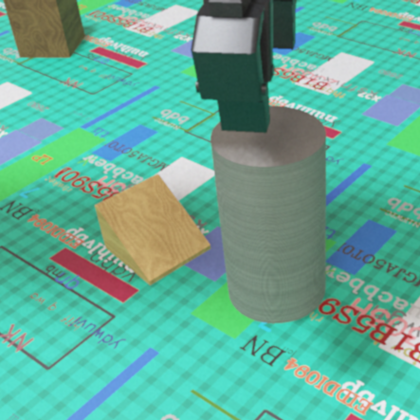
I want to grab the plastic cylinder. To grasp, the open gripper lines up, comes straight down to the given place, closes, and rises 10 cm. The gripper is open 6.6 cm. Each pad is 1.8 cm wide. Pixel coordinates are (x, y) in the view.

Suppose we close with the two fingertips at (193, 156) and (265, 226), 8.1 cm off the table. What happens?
It slips out as the fingers close.
